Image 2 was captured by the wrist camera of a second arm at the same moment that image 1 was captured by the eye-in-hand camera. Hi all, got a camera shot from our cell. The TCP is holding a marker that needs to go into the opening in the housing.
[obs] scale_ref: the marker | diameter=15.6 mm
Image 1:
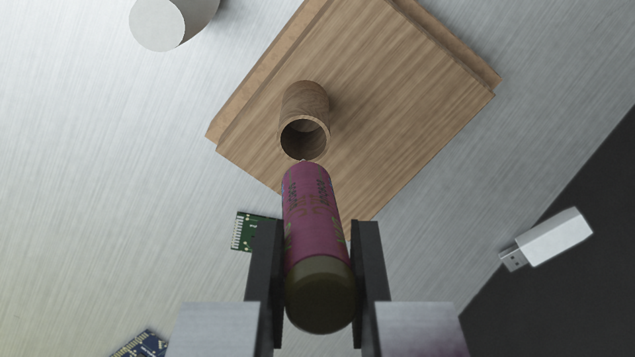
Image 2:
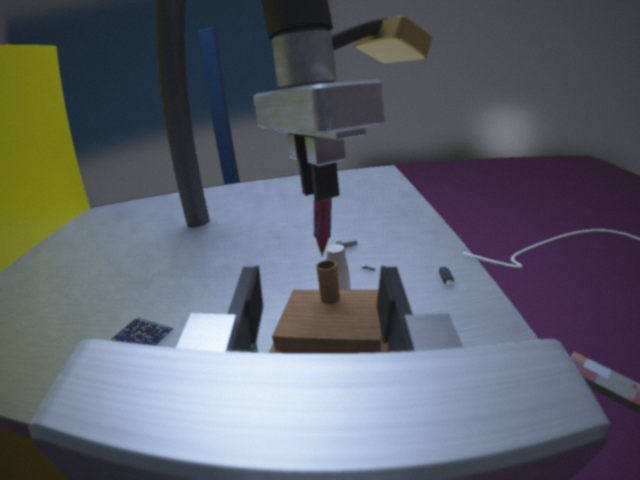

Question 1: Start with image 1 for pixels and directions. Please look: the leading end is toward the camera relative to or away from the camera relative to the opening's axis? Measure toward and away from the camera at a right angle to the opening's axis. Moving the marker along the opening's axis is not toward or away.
away
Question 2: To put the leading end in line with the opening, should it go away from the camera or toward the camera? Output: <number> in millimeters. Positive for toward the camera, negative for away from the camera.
3.3
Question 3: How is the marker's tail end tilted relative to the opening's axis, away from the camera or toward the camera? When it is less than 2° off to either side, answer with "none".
toward
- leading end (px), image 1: (303, 161)
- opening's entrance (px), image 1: (303, 140)
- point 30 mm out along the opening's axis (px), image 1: (301, 180)
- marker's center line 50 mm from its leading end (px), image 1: (312, 228)
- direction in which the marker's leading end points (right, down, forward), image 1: [-0.07, -0.38, 0.92]
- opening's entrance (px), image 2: (326, 264)
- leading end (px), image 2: (322, 256)
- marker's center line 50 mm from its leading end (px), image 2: (322, 205)
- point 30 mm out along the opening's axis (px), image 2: (322, 235)
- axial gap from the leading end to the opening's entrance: 10.1 mm
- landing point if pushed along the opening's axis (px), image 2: (323, 266)
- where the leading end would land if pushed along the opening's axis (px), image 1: (303, 148)
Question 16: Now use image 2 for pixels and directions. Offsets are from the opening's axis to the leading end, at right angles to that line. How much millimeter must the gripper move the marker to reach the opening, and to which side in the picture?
3.0 mm to the right
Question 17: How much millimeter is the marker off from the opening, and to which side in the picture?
3.0 mm to the left
